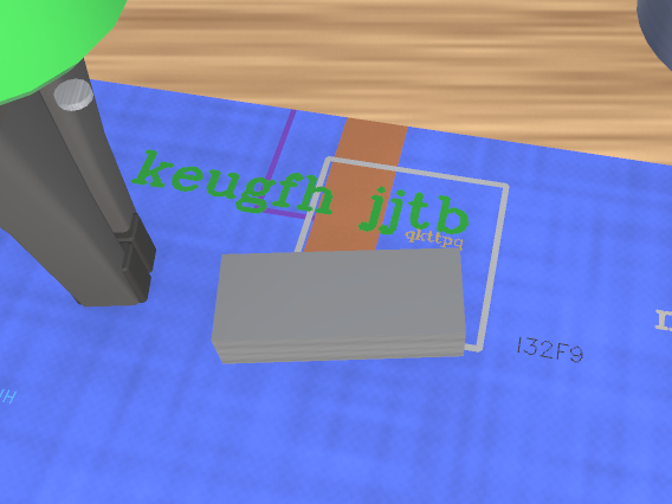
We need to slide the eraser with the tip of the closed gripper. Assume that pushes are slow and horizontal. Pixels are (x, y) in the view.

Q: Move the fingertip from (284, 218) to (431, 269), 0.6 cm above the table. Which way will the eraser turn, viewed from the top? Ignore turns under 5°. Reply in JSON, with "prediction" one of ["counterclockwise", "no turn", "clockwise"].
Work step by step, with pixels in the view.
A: In the view, it goes mostly right.
The center of mass is at (342, 305).
The push's line passes above the center of mass.
Pushing right, above the center of mass, turns it clockwise.
Answer: {"prediction": "clockwise"}
